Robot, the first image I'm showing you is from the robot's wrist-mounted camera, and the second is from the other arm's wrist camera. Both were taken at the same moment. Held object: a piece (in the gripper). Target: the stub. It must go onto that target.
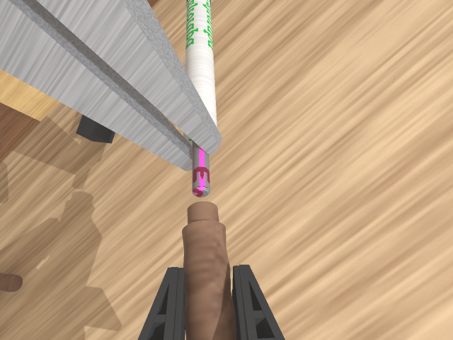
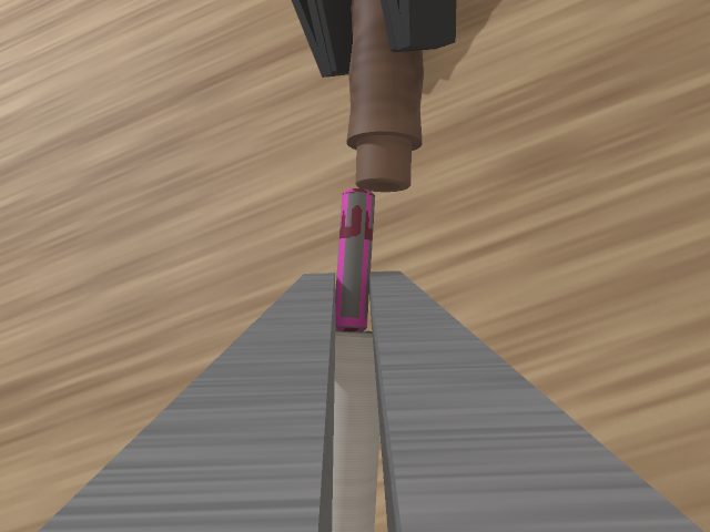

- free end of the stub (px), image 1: x=201, y=193
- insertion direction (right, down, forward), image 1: [-0.05, -0.80, 0.59]

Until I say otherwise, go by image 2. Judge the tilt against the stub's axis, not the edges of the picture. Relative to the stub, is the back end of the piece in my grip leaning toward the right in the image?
No

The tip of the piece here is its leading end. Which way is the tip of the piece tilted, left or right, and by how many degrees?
Right, 2 degrees
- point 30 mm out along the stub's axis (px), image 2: x=368, y=34
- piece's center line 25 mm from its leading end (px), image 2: x=386, y=63
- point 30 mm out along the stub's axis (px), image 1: x=202, y=281
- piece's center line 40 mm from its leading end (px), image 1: x=210, y=331
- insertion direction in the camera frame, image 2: [-0.06, 1.00, -0.06]

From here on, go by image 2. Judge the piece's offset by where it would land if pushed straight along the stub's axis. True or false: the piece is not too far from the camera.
False

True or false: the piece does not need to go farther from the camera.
True
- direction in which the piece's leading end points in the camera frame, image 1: [-0.09, -0.80, 0.59]
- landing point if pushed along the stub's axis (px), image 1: x=202, y=203
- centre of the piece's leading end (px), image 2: x=383, y=186
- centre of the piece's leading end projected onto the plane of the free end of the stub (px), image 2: x=382, y=196
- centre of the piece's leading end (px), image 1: x=202, y=208
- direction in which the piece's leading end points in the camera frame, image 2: [-0.03, 1.00, -0.09]

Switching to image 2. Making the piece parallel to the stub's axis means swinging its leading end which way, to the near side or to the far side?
far side
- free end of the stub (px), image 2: x=358, y=190

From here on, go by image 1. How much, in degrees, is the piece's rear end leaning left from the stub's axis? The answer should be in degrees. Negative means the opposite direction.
-3

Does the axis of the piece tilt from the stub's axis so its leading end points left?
yes
